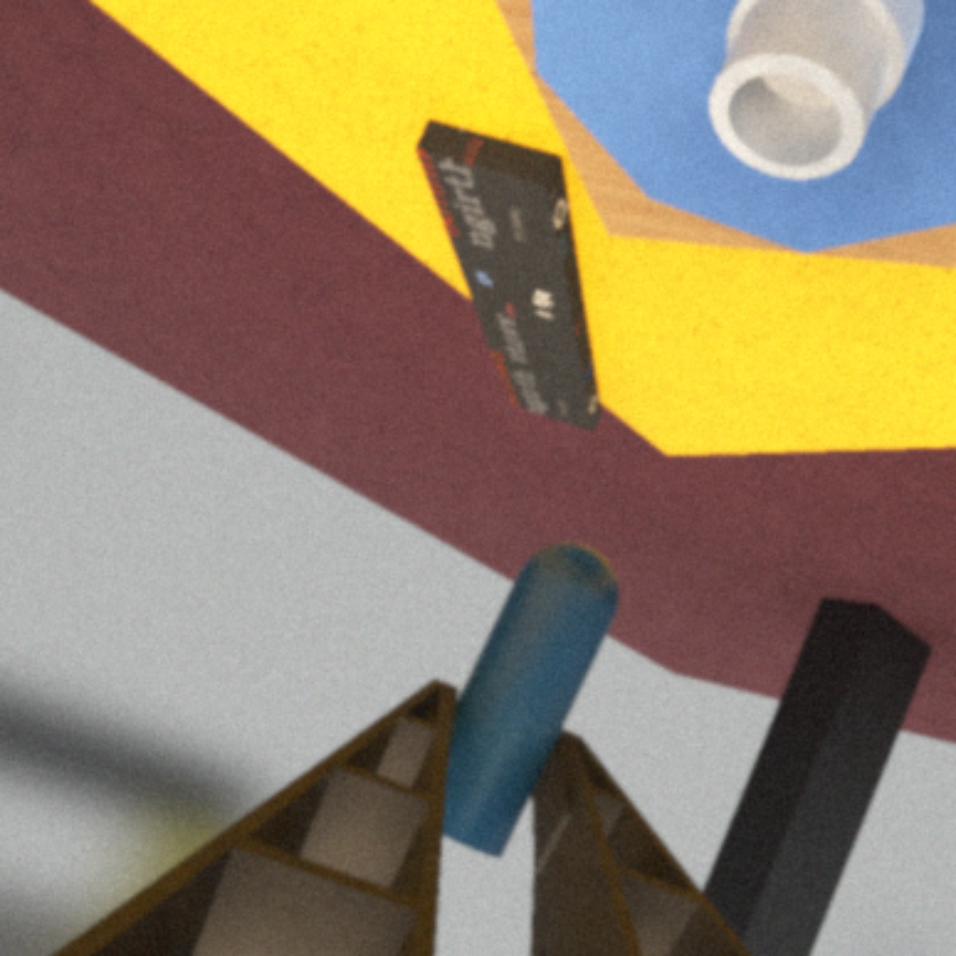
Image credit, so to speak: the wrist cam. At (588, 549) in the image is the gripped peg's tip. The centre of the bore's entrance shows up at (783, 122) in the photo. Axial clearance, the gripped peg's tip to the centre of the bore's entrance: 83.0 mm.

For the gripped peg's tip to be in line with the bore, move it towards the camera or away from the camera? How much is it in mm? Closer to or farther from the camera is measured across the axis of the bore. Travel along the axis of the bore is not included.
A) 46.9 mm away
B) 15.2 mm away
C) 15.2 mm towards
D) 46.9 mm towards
C
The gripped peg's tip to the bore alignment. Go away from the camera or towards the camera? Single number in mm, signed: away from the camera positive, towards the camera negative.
-15.2
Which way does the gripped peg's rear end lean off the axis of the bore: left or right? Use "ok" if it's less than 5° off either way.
ok
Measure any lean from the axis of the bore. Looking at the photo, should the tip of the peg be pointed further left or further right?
It should be pointed further left.
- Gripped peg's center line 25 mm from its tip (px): (533, 665)
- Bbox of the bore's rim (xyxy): [727, 74, 842, 166]
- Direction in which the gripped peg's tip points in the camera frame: [0.43, -0.90, 0.07]
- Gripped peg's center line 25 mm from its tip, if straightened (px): (538, 667)
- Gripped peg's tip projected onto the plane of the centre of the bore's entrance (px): (749, 170)
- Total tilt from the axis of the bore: 2°
